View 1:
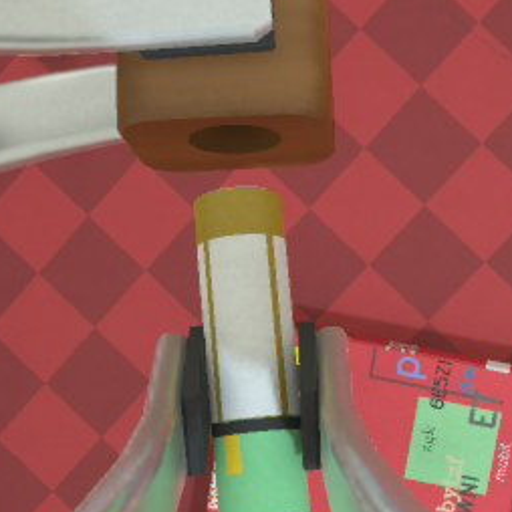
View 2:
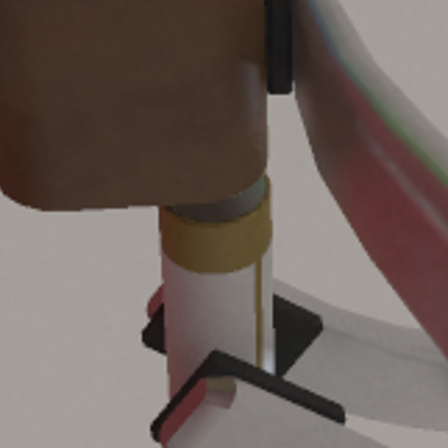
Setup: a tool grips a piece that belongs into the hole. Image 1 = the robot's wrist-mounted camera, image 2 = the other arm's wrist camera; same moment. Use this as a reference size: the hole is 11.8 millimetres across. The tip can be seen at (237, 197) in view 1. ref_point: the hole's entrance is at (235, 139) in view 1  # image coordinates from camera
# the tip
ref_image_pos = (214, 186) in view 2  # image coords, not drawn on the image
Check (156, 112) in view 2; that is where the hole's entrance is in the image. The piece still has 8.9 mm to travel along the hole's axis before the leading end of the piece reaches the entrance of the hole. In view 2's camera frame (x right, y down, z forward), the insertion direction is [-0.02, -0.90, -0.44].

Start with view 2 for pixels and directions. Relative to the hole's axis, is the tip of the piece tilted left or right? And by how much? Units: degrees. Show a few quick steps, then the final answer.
Tip at (214, 186)
10 mm back along its center line: (217, 268)
If it were straight, that would be at (217, 272)
The difference has a component of 0.4 px left
At about 10.6 px/mm, that's 0.4 / 10.6 = 0.0 mm
Its tail end leans asin(0.0 / 10) = 0° that way
So: 0°

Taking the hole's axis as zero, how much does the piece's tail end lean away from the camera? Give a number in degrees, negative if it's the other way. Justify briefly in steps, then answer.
Tip at (214, 186)
10 mm back along its center line: (217, 268)
If it were straight, that would be at (217, 272)
The difference has a component of 3.7 px away from the camera
At about 7.01 px/mm, that's 3.7 / 7.01 = 0.5 mm
Its tail end leans asin(0.5 / 10) = 3° that way, so its tip points towards the camera
So: 3
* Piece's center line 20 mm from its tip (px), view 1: (251, 361)
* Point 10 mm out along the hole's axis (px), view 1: (237, 216)
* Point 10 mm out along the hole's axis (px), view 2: (162, 203)
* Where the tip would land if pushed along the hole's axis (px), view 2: (210, 104)
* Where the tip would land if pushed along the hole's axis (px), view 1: (235, 127)

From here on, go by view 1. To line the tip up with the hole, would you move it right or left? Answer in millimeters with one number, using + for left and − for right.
0.1
